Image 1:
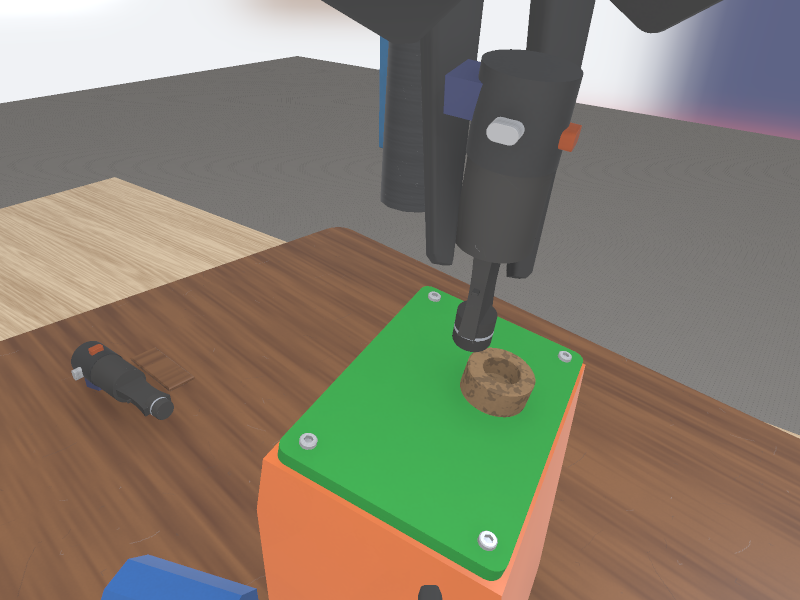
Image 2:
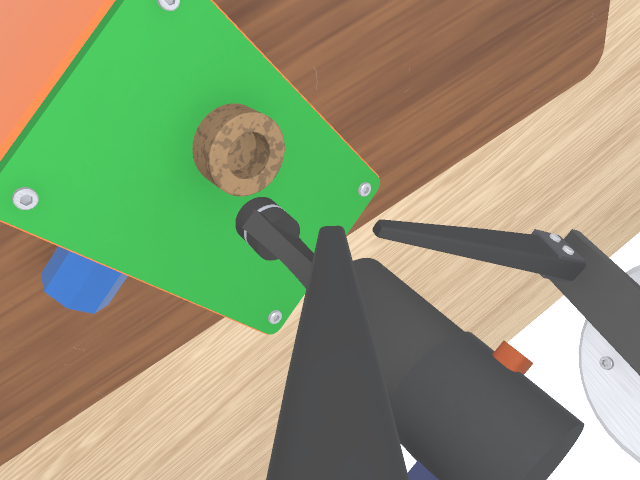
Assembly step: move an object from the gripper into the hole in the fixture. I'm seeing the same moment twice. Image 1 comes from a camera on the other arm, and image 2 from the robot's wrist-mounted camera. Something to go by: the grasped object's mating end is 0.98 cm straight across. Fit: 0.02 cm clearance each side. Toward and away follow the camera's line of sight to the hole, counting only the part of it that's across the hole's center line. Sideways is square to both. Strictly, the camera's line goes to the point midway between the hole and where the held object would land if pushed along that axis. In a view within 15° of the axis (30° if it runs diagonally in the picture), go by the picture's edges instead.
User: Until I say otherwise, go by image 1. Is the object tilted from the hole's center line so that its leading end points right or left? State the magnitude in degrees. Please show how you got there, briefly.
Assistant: Leading end at (471, 339)
50 mm back along its center line: (512, 152)
If it were straight, that would be at (539, 153)
The difference has a component of 24.4 px left
At about 4.98 px/mm, that's 24.4 / 4.98 = 4.9 mm
Its back end leans asin(4.9 / 50) = 6° that way, so its leading end points right
So: 6° right

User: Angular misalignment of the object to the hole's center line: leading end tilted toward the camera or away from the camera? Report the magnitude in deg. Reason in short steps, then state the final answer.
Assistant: If it were straight, the object would be seen about 54° from end-on
It's seen about 50° from end-on
Its back end leans 54 - 50 = 4° toward the camera, so its leading end points away from the camera
So: 4° away

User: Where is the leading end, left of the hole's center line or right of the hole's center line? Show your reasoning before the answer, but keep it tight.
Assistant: Leading end at (471, 339), hole at (502, 369)
Gap along the axis ≈ 7.8 mm
Pushed straight in, it lands at (462, 362)
Its miss has a component of 39.2 px left
Scale that way ≈ 3.91 px/mm
Offset = 39.2 / 3.91 = 10.0 mm
So: left
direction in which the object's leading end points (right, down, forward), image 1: [-0.10, 0.78, 0.61]
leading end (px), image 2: (255, 217)
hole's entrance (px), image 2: (249, 156)
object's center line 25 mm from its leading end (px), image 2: (330, 287)
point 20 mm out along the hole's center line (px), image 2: (306, 189)
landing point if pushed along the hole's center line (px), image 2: (236, 203)

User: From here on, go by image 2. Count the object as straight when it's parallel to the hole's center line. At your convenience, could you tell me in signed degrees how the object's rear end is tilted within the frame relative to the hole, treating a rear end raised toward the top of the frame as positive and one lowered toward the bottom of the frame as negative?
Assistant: -5°

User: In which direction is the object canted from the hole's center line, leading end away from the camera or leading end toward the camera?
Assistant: toward

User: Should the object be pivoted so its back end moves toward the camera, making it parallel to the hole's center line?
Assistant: yes
